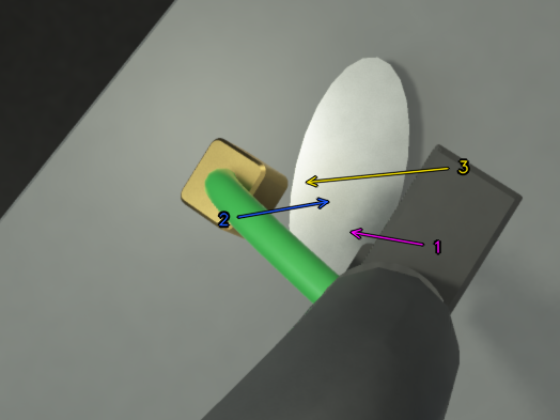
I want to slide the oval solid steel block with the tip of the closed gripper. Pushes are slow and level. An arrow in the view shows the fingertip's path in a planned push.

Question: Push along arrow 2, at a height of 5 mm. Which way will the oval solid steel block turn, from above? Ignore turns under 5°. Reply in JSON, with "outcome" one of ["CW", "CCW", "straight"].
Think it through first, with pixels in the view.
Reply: The push goes from [238, 217] to [327, 201].
In the view, it goes mostly right.
The center of mass is at [350, 176].
The push's line passes below the center of mass.
Pushing right, below the center of mass, turns it counterclockwise.
Answer: {"outcome": "CCW"}
